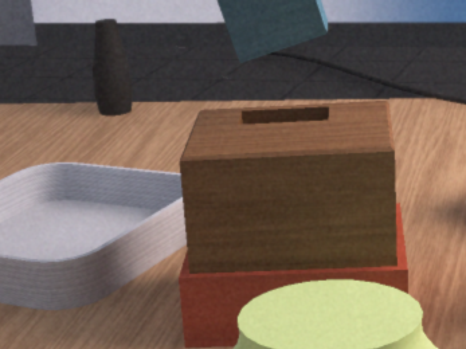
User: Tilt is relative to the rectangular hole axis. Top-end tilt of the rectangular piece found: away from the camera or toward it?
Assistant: The top end is tilted 3.7° toward the camera.
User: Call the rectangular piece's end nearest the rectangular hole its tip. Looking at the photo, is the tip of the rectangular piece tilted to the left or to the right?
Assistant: To the right.
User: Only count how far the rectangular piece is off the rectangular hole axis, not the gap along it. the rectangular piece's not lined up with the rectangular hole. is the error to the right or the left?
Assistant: to the right
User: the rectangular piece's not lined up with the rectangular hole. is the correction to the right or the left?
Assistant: to the left
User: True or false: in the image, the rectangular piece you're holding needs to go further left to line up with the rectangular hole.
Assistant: True
